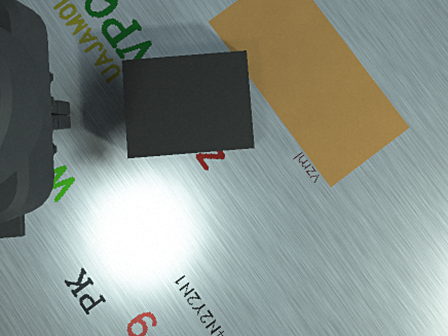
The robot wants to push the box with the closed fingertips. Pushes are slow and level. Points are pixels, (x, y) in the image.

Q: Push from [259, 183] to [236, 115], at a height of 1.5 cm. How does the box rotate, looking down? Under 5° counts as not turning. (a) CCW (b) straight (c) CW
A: a
